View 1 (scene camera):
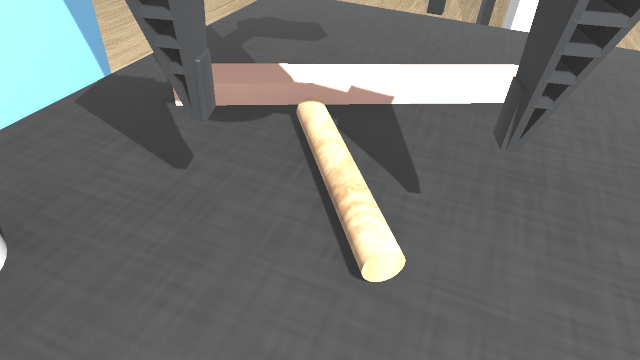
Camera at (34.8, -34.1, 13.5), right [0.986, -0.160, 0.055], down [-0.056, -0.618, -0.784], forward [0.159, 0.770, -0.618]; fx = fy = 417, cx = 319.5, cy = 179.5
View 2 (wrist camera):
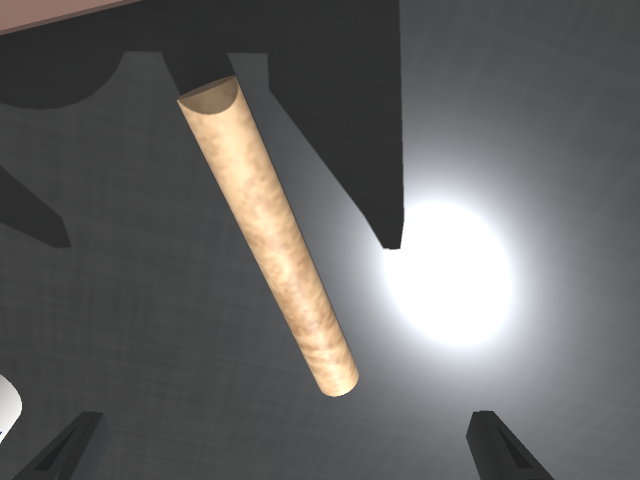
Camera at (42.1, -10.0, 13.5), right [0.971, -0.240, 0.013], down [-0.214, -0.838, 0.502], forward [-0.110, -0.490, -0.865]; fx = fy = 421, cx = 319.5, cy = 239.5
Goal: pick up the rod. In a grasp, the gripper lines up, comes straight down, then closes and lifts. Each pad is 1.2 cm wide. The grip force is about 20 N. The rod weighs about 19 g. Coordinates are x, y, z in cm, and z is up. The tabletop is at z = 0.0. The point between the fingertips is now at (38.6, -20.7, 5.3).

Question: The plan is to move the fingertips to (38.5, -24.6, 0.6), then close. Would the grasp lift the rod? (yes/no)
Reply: no

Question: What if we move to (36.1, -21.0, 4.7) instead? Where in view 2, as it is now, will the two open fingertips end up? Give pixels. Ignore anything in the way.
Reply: (47, 425) and (384, 424)

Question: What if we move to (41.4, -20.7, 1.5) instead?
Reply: (219, 322) and (511, 323)

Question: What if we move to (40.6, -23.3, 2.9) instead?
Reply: (216, 402) and (505, 402)

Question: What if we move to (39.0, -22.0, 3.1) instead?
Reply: (161, 392) and (462, 391)

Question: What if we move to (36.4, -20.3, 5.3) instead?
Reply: (33, 427) and (394, 426)

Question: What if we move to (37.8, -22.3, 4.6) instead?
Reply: (117, 439) and (440, 438)

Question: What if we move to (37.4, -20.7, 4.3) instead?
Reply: (86, 403) and (421, 403)
